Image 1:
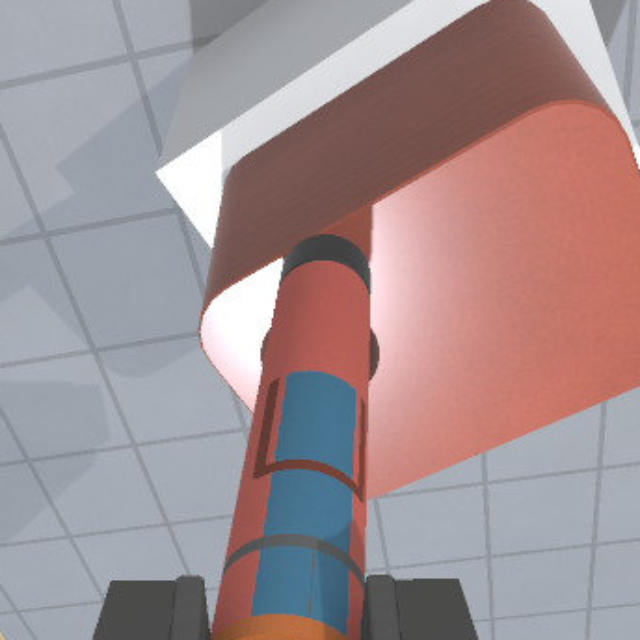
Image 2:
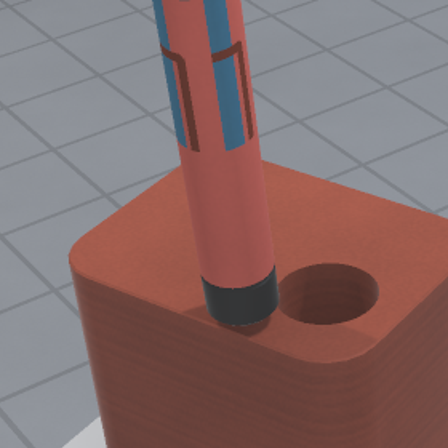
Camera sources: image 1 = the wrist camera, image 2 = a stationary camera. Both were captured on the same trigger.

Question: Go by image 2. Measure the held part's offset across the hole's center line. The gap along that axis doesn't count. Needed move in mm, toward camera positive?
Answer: -4 mm
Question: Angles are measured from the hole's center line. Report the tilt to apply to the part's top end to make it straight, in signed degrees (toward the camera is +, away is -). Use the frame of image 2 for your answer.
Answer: -4.2°
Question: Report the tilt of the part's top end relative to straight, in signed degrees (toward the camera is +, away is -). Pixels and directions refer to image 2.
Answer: +4.2°
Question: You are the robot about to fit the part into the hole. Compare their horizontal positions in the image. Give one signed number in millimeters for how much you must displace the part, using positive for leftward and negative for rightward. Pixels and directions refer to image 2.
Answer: -14 mm
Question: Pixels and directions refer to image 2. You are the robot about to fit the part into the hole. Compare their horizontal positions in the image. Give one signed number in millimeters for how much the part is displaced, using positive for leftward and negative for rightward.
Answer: +14 mm
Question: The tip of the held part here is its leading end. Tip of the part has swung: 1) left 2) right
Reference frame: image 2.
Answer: 2
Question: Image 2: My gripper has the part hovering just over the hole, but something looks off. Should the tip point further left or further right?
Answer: Further left.
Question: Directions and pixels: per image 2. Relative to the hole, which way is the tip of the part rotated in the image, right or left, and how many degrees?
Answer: Right, 1.6 degrees
